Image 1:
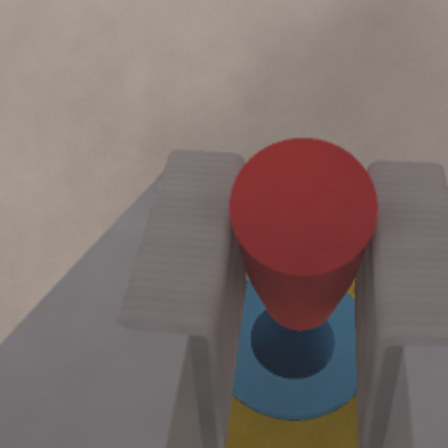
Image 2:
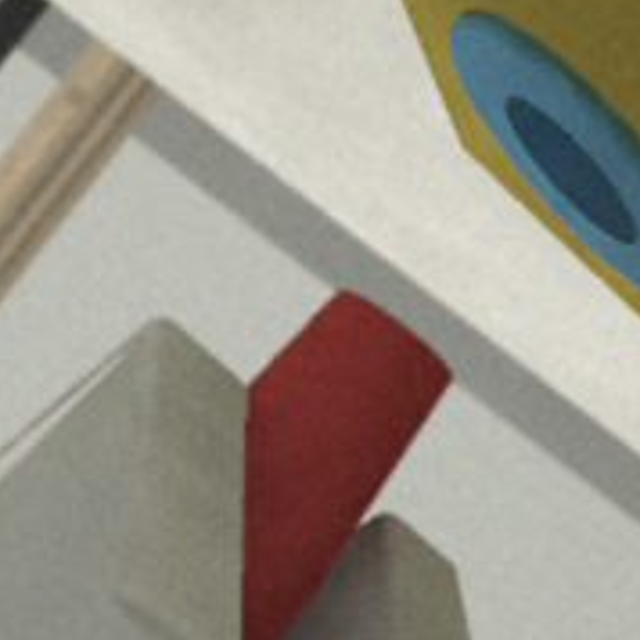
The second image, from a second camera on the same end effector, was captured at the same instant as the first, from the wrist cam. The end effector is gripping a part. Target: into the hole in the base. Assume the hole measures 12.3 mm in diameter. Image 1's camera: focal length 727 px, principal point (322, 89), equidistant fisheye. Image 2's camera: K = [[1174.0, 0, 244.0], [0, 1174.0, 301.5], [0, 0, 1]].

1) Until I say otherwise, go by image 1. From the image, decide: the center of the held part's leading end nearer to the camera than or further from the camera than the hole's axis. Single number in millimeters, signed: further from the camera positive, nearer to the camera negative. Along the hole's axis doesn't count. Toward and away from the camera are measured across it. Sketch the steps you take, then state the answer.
Image 1: tip at (300, 294), hole at (292, 339)
Image 2: tip at (394, 335), hole at (569, 171)
Let g be the gap along the axis, d the offset away from image 1's camera, and s the offset to the right in image 1
s ≈ -0.9 mm
In image 1 it looks 5.8 mm out along the axis: 0.4 g + 0.91 d + 0.01 s = 5.8
In image 2 it looks 14.9 mm out along the axis: 0.97 g + 0.18 d - 0.15 s = 14.9
Solving: g = 15.3 mm, d = -0.3 mm
So: -0.3

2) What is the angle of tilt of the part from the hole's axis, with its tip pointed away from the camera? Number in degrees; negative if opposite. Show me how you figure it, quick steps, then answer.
If it were straight, the part would be seen about 27° from end-on
It's seen about 14° from end-on
Its tail end leans 27 - 14 = 13° nearer to the camera, so its tip points further from the camera
So: 13

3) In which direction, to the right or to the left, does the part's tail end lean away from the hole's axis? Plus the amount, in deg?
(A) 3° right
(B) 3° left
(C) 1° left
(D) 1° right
B

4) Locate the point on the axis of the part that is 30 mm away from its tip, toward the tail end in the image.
(303, 213)

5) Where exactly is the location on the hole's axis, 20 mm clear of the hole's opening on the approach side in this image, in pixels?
(313, 277)

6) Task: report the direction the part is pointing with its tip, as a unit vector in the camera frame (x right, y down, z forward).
[-0.04, 0.50, 0.86]

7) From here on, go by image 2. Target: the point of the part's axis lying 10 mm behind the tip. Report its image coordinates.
(298, 456)

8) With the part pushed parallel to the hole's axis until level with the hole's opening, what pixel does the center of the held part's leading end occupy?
(577, 182)

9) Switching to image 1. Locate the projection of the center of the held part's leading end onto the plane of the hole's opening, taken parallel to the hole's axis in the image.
(286, 340)
